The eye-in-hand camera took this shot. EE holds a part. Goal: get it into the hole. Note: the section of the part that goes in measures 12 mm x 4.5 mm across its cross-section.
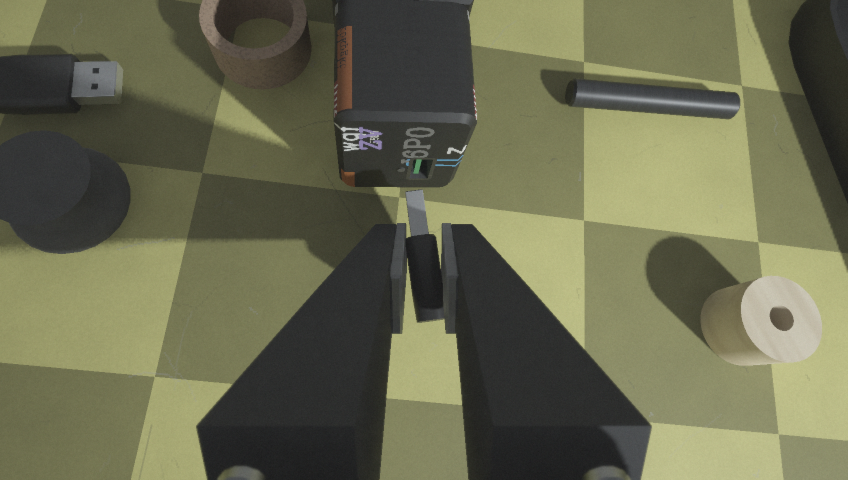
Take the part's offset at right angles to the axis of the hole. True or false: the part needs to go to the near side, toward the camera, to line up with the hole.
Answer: False
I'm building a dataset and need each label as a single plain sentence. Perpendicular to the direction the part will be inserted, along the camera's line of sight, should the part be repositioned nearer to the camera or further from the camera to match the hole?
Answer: It should be repositioned further from the camera.
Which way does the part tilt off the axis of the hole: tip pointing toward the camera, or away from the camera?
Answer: toward
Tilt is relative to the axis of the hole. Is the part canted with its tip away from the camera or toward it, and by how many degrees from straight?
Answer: Tip toward the camera, 6°
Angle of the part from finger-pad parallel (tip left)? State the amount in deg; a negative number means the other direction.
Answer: 8
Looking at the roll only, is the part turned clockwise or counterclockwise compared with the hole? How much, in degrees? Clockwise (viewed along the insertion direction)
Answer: counterclockwise, 7 degrees
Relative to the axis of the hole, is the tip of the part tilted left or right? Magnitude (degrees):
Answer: left, 5 degrees
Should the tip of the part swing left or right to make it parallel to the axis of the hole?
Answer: right
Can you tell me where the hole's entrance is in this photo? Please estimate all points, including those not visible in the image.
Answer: [420, 169]
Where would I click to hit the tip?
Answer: [414, 196]
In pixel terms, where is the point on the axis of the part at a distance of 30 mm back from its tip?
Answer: [429, 310]
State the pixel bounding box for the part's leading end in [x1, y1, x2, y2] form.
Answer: [404, 188, 422, 203]
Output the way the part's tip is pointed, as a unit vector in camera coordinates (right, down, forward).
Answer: [-0.14, -0.98, 0.18]
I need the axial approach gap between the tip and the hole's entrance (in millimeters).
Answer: 9 mm
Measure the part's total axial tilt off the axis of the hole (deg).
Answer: 8 degrees
